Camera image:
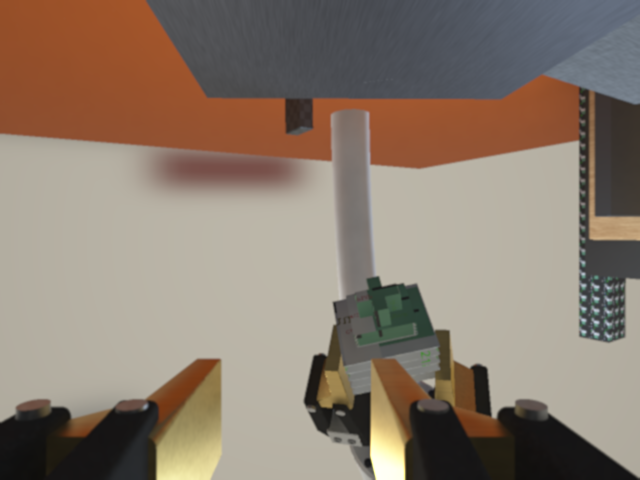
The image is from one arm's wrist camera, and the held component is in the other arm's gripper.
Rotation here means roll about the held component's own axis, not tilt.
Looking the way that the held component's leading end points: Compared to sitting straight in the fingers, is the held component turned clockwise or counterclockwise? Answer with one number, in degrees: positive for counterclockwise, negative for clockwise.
-17.4
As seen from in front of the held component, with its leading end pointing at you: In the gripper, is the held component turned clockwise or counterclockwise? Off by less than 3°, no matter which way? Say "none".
counterclockwise
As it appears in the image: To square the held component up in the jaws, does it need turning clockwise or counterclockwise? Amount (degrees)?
17.4° clockwise
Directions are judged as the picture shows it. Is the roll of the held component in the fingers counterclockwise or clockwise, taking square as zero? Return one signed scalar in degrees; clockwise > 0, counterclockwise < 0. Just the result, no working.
-17.4
